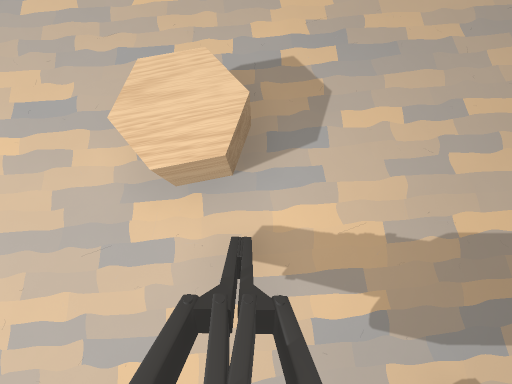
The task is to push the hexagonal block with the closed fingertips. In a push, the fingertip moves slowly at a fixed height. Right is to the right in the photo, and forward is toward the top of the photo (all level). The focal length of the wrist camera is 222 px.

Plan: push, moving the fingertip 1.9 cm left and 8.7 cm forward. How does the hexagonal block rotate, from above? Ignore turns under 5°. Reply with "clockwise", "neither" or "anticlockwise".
anticlockwise

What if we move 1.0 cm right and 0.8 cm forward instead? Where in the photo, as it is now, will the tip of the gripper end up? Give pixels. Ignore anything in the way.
(256, 235)

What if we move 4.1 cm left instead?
(181, 247)

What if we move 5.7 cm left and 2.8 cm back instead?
(154, 291)
